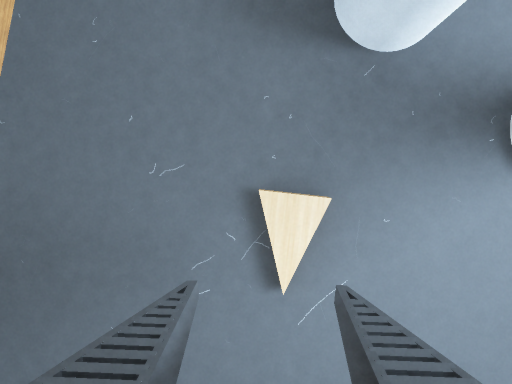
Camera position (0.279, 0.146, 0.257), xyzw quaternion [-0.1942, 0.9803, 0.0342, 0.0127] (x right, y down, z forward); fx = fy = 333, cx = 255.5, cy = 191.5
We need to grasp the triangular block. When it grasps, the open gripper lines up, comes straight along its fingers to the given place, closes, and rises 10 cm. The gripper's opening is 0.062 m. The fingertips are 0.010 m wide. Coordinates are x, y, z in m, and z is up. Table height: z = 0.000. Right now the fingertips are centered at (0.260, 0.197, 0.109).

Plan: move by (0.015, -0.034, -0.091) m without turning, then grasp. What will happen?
The fingers miss it, and close on air.

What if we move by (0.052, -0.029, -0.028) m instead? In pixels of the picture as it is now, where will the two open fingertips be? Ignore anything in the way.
(139, 184) and (254, 187)

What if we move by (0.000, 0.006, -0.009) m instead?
(197, 294) and (326, 298)

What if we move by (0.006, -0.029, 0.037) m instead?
(189, 243) and (374, 248)

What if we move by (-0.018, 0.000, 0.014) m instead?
(231, 319) and (383, 324)

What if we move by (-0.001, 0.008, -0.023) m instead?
(203, 289) and (321, 293)

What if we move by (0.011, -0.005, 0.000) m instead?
(179, 269) and (316, 273)

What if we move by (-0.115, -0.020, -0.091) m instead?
(381, 281) and (469, 284)

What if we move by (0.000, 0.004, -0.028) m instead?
(206, 278) and (321, 282)
